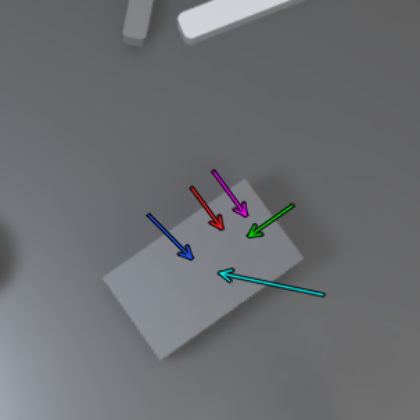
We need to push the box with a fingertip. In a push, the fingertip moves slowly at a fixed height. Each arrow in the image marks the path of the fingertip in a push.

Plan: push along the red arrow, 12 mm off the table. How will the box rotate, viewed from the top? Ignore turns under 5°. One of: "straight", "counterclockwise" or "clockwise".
clockwise
